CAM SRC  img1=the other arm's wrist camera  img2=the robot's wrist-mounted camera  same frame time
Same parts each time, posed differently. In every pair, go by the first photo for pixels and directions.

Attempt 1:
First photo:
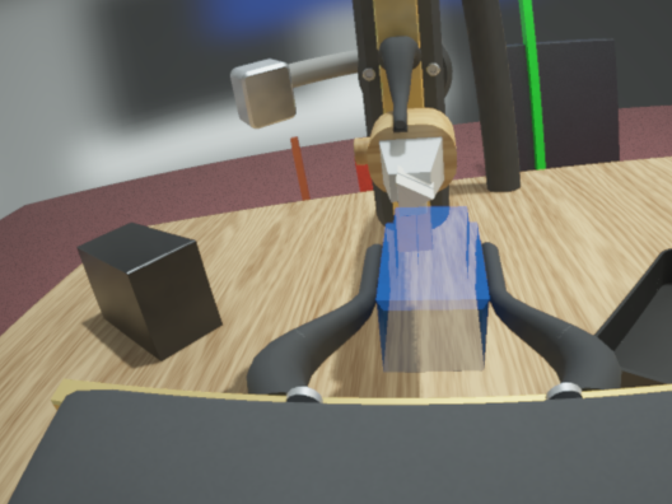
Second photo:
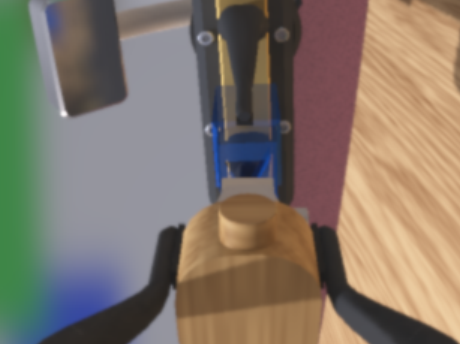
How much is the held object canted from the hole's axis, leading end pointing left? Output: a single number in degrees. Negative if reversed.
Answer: 0.0
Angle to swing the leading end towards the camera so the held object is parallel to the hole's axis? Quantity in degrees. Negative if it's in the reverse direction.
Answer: 0.0

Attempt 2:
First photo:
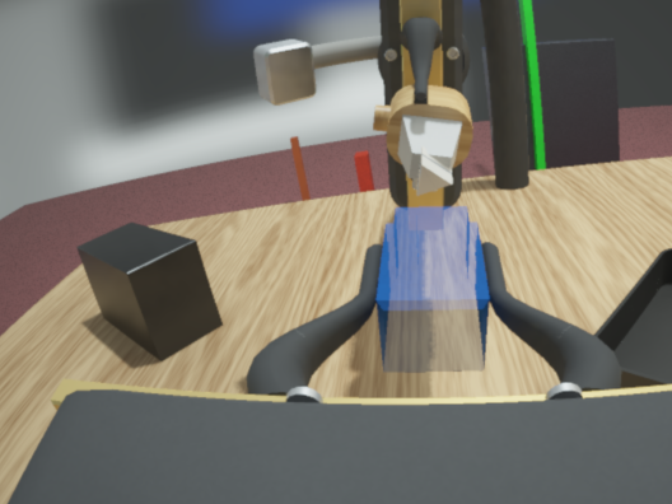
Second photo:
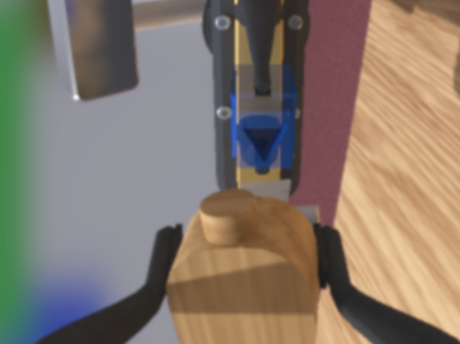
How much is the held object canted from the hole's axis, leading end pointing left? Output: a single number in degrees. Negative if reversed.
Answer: -0.1
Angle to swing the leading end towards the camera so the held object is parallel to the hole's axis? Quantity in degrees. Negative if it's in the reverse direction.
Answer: 7.4

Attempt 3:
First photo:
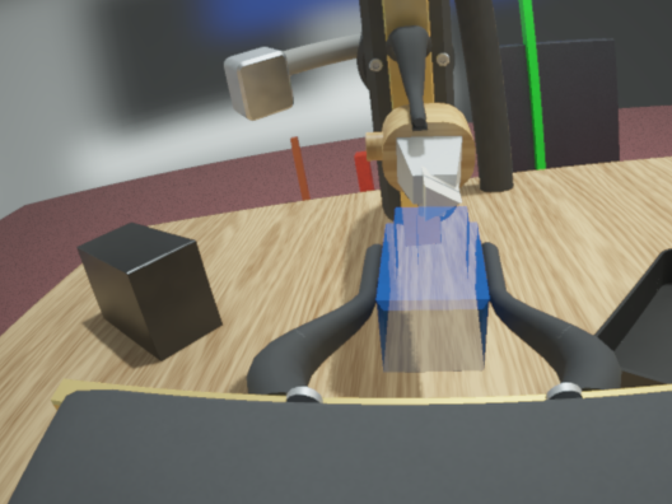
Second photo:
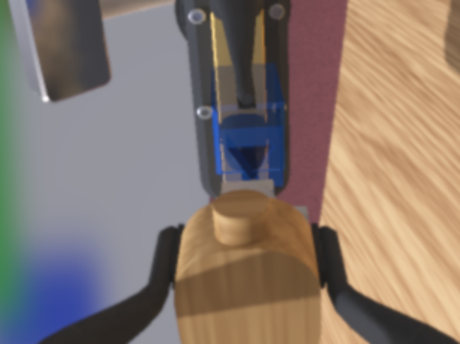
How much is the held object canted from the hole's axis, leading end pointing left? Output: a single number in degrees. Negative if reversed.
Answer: -4.2
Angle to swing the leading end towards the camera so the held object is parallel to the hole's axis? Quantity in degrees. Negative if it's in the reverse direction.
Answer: 2.8
